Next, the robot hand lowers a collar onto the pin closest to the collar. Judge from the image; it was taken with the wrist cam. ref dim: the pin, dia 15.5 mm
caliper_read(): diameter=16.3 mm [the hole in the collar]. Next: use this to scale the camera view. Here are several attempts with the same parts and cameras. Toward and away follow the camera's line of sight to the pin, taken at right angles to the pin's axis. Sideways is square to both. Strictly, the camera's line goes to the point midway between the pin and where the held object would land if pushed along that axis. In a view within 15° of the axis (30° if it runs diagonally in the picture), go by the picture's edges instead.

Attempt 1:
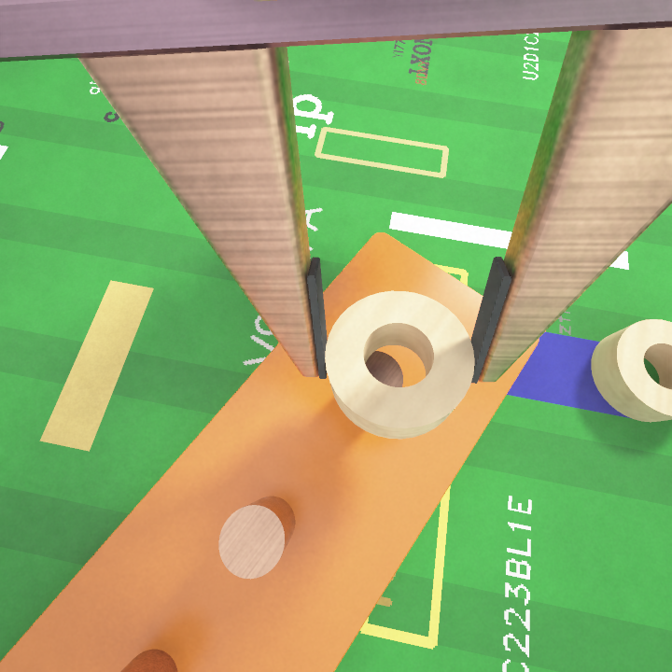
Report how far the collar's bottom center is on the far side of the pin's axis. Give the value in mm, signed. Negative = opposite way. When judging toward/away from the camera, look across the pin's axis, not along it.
3.3
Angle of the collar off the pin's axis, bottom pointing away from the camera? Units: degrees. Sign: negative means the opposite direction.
-2
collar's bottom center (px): (394, 373)
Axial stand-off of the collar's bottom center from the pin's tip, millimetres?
Can't tell exactly from nearly end-on: roughly 0 to 11 mm. A side view would settle it.

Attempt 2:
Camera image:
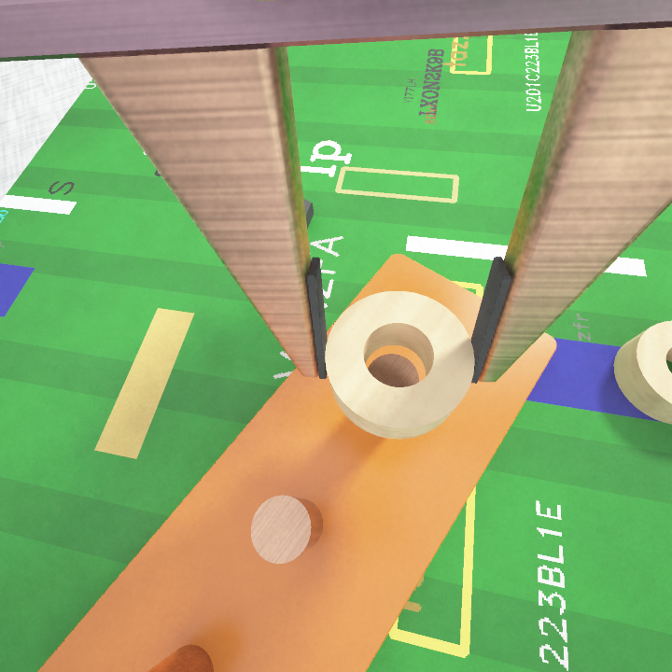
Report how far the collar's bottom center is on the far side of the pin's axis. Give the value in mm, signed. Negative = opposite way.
-1.9
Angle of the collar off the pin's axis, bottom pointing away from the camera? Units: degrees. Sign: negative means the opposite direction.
0
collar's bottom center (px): (394, 373)
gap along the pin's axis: 10.0 mm

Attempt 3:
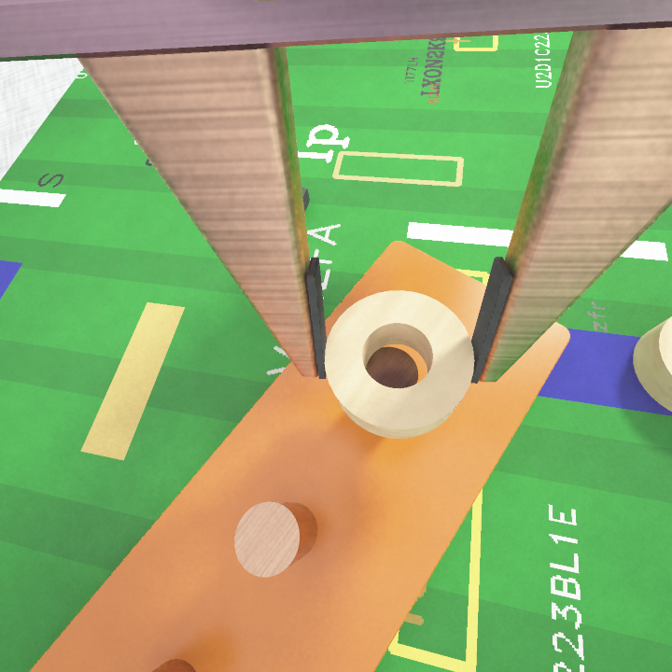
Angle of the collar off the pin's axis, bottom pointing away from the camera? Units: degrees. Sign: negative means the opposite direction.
1
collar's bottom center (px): (396, 372)
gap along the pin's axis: 0.7 mm

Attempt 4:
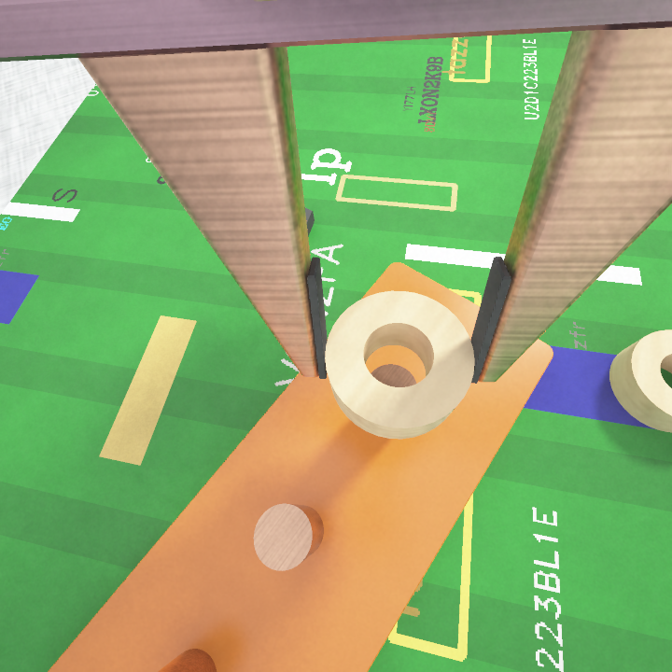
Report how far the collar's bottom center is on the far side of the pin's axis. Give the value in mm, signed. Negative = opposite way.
0.0
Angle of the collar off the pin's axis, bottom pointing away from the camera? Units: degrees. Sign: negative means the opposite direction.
0
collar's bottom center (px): (394, 373)
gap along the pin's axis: 13.6 mm

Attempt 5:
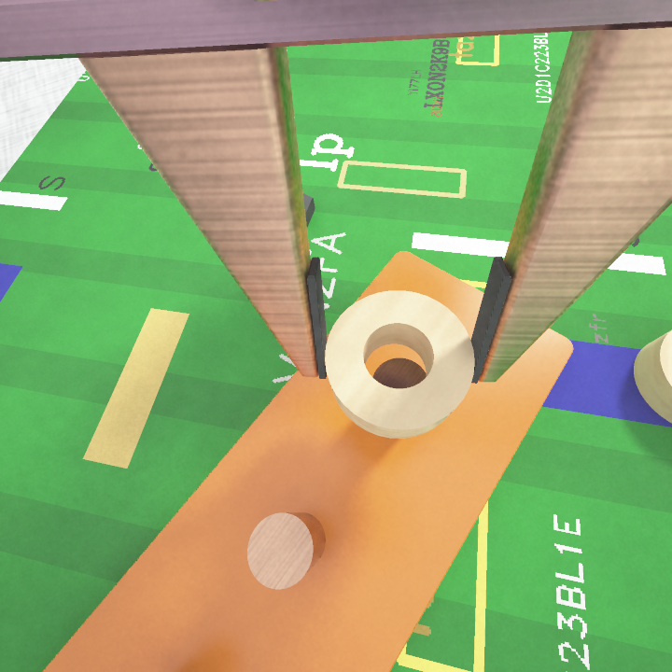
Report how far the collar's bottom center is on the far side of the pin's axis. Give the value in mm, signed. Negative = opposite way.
1.8
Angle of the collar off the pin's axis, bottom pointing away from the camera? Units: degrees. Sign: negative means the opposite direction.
2
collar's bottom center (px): (394, 372)
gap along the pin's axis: 3.1 mm

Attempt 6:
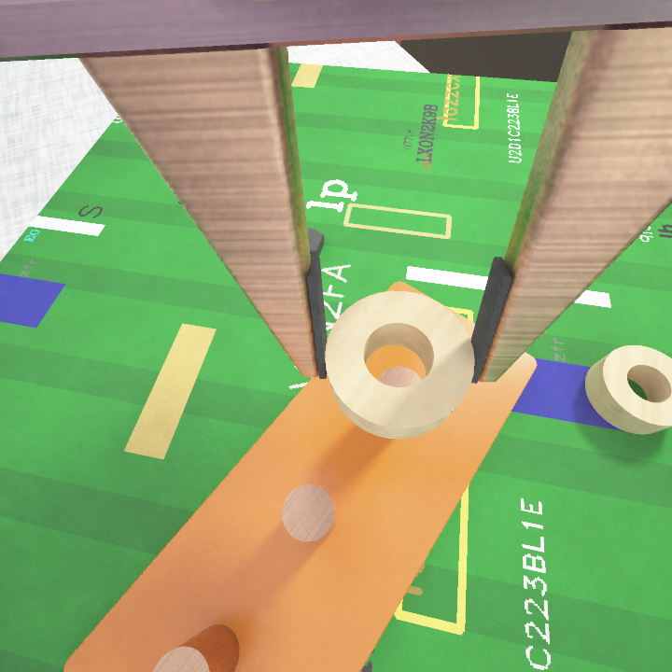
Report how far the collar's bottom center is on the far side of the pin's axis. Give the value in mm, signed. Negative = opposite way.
-9.0
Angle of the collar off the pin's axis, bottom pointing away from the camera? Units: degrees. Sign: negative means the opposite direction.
4
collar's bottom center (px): (394, 373)
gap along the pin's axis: 29.6 mm

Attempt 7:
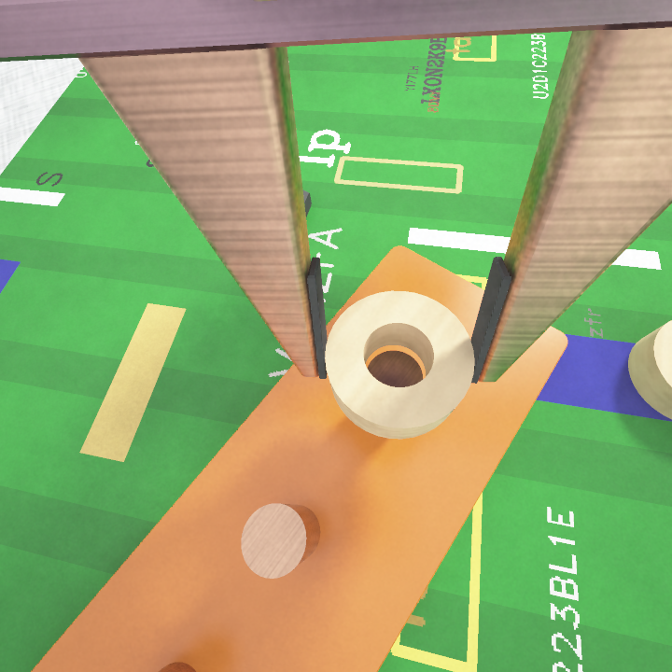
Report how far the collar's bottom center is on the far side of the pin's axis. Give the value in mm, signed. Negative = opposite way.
0.1
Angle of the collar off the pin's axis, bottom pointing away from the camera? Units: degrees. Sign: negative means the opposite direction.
0
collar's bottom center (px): (394, 373)
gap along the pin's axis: 2.6 mm

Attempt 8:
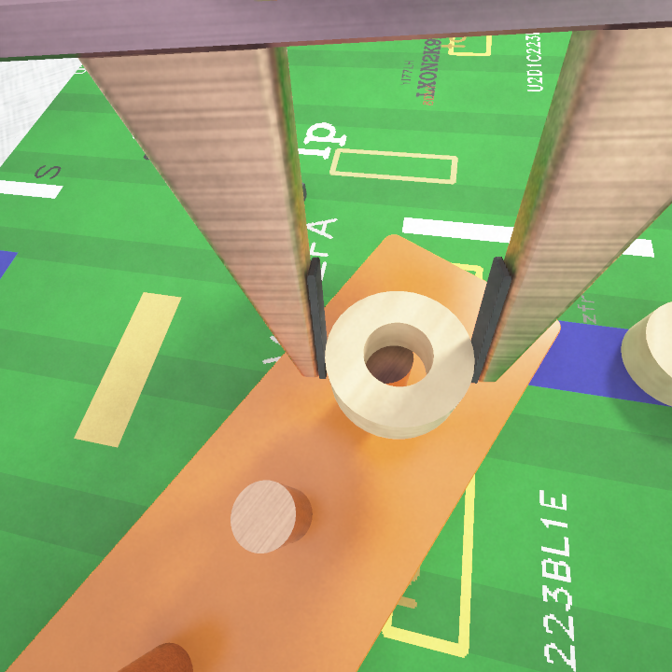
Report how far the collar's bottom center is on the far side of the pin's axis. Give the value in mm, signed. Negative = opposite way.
-4.6
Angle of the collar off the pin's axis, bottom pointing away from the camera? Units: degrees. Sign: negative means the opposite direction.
-1
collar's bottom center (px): (394, 373)
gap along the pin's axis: 0.3 mm
